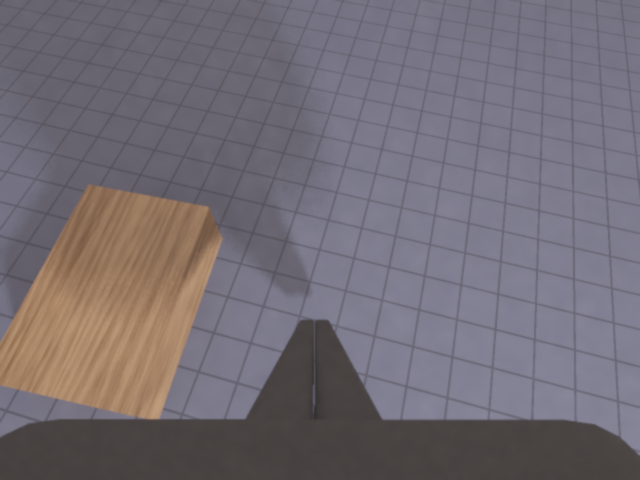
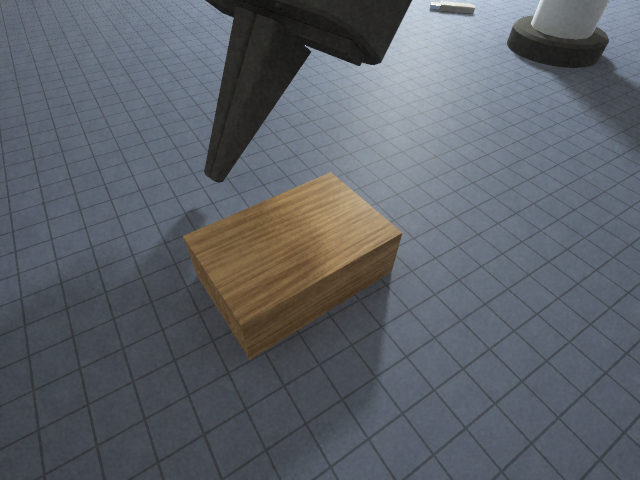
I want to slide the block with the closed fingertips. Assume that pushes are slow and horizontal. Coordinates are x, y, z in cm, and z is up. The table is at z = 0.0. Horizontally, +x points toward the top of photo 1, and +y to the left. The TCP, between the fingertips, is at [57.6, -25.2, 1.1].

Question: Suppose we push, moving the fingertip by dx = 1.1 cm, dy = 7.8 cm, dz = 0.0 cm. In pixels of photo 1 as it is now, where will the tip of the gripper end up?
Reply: [122, 299]

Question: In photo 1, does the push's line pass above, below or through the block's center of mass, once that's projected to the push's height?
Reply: Through it

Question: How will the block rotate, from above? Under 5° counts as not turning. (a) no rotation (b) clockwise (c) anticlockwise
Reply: a
